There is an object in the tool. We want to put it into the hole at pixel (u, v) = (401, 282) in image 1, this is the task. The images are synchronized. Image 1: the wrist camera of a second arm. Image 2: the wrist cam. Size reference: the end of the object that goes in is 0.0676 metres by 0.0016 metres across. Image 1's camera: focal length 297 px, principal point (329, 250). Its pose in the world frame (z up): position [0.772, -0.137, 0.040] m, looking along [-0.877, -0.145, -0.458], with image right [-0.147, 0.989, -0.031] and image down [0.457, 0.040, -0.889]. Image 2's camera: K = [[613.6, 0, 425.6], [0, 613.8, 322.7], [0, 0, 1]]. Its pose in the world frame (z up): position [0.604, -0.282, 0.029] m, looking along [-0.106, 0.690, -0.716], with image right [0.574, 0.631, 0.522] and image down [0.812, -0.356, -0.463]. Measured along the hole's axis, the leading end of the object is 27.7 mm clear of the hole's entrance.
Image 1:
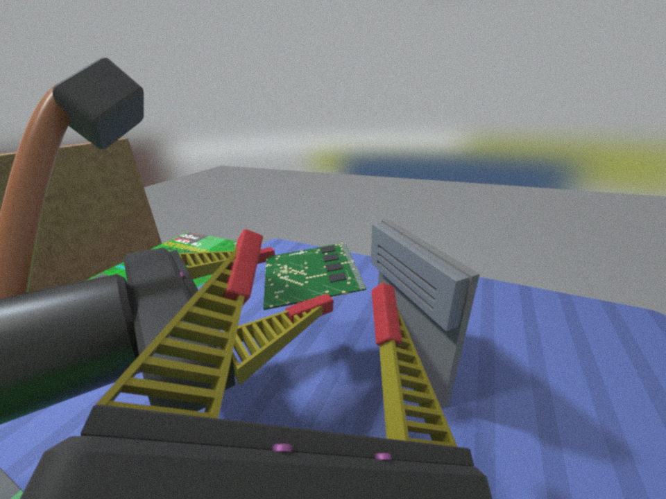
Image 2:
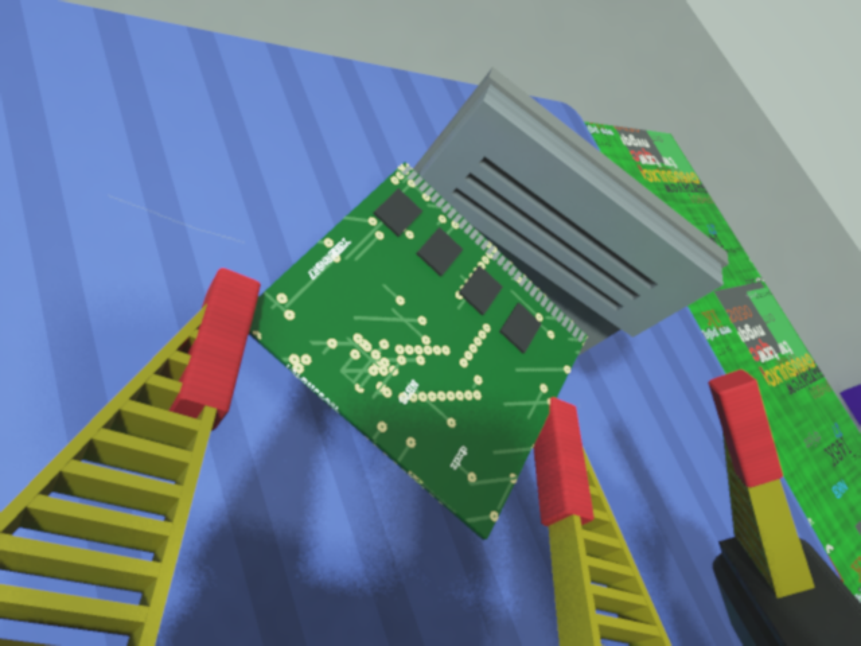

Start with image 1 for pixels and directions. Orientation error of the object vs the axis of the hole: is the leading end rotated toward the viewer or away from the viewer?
toward
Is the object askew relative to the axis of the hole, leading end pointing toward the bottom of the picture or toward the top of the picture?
down
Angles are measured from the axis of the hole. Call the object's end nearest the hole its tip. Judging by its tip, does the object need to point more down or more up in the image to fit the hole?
up
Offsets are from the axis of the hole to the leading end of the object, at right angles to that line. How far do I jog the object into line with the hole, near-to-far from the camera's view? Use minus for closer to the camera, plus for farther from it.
-10.0 mm
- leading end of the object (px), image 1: (354, 263)
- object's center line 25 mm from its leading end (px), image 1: (321, 269)
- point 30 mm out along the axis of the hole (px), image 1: (365, 292)
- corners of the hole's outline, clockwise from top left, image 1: (377, 259), (433, 307), (433, 311), (377, 263)
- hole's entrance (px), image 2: (540, 252)
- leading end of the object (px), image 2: (496, 251)
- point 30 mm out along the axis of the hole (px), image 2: (527, 320)
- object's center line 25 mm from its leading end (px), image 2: (455, 308)
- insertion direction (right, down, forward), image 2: [0.25, -0.72, 0.65]
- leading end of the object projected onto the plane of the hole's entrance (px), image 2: (513, 191)
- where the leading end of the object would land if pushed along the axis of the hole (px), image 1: (386, 255)
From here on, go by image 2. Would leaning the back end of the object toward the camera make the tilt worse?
Yes
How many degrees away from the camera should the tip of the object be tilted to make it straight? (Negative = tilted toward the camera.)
-2°
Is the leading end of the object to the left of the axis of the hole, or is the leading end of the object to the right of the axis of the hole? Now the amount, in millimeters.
12.4 mm left
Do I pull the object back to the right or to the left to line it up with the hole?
right
